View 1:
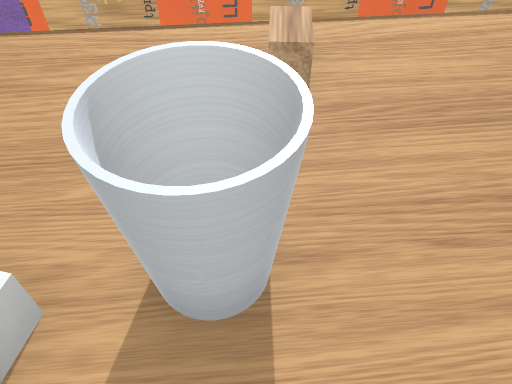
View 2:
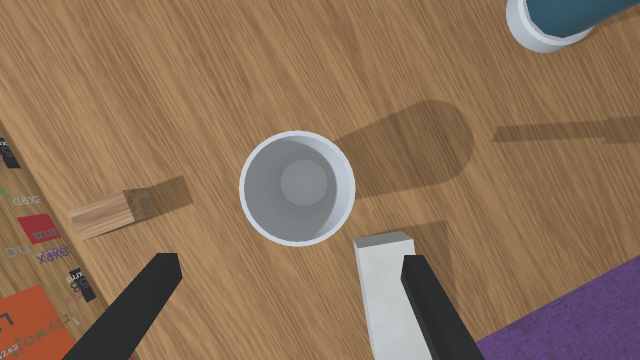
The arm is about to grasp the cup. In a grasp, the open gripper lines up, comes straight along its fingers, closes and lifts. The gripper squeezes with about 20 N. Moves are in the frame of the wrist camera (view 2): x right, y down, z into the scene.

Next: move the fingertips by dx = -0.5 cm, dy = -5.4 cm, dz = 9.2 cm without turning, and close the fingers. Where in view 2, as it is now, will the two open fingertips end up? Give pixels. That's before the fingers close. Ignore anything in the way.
[237, 156] and [358, 158]

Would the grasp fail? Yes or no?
No

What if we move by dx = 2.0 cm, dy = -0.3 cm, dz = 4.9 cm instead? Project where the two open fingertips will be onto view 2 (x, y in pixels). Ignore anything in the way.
[255, 232] and [408, 234]

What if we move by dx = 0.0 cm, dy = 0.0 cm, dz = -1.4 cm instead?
[159, 276] and [412, 278]

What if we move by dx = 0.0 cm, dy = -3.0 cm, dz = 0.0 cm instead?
[180, 193] and [401, 196]
